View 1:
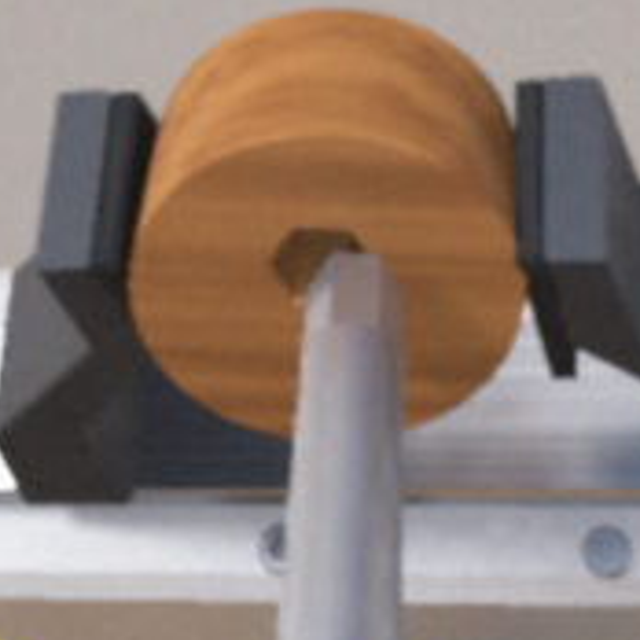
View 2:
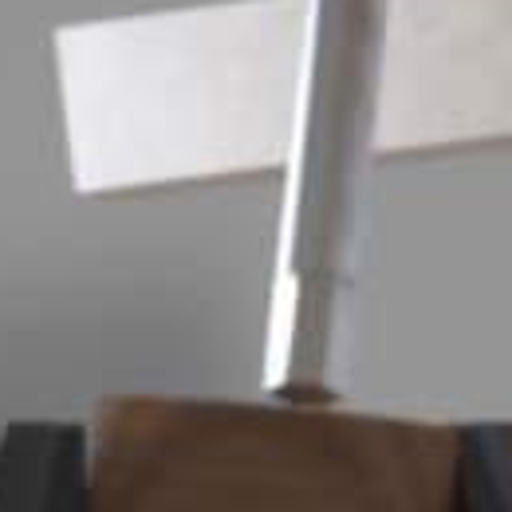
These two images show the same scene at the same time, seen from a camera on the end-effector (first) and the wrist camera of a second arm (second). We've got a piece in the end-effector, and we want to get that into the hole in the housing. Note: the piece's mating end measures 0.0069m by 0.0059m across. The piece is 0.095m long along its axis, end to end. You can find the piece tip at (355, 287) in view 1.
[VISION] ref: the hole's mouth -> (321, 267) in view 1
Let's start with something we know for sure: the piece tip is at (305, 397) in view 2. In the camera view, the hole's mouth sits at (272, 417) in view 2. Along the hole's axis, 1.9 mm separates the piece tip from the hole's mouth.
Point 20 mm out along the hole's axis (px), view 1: (304, 482)
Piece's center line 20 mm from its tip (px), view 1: (348, 457)
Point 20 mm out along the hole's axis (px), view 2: (293, 182)
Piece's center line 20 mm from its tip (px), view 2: (330, 177)
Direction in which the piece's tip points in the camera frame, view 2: [-0.13, 0.96, -0.25]
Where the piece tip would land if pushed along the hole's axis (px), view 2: (303, 420)
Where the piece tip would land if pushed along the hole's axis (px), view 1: (356, 269)
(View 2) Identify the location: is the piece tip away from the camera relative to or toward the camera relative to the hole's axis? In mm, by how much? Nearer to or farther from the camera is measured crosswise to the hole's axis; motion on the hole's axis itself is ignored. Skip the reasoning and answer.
Toward, 0.3 mm
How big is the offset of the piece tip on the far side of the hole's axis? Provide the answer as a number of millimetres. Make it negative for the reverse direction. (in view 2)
-0.3
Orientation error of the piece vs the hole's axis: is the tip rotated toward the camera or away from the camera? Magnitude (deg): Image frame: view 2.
Toward, 11°
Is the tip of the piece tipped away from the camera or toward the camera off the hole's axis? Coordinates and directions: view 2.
Toward
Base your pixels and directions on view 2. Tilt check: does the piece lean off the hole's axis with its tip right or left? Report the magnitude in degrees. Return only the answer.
Left, 2°
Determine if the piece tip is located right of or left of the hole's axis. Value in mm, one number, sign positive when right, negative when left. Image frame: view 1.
2.6
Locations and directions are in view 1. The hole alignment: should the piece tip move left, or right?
Left
